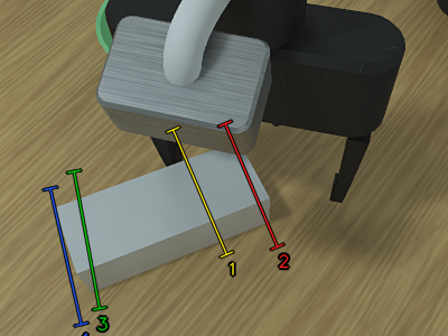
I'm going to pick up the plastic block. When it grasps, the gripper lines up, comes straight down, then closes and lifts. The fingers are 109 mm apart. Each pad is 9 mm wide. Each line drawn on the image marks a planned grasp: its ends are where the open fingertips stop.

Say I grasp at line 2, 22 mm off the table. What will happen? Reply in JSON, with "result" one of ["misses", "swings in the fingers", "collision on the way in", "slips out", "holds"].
{"result": "holds"}
